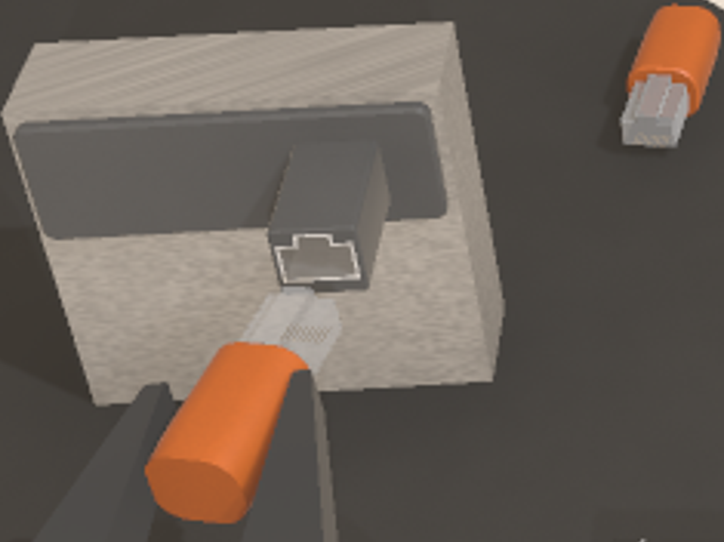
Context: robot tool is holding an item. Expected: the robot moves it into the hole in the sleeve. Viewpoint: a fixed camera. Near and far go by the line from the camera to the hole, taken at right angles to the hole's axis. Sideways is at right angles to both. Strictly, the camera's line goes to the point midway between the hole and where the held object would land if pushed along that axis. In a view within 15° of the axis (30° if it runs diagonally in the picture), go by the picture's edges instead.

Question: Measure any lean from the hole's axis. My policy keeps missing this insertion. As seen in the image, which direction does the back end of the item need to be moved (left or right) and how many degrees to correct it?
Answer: Right, 13 degrees
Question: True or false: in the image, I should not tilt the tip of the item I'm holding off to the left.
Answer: False
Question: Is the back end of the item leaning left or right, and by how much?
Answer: Left, 13°
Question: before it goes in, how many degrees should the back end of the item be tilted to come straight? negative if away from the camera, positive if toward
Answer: +6°
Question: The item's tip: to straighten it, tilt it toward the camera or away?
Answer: Away, by 6°.
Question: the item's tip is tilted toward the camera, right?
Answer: yes
